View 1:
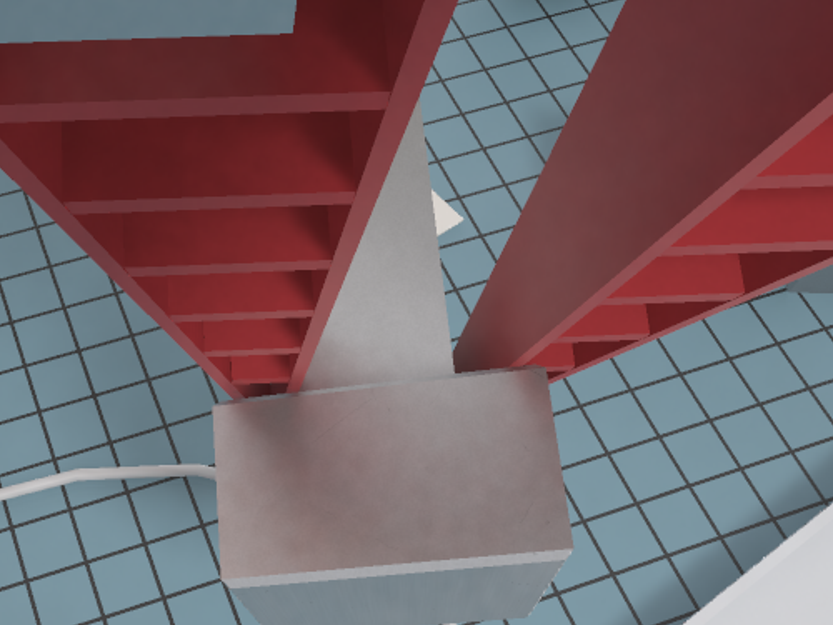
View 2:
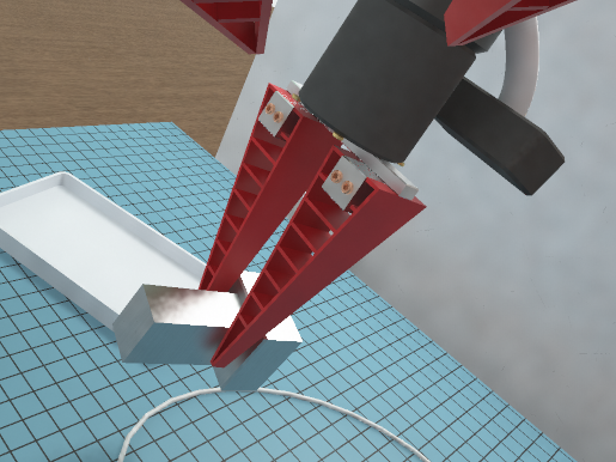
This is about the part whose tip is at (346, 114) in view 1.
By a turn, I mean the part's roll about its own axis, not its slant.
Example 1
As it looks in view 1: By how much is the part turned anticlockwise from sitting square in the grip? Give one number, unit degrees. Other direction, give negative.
11
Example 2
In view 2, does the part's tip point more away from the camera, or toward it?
toward
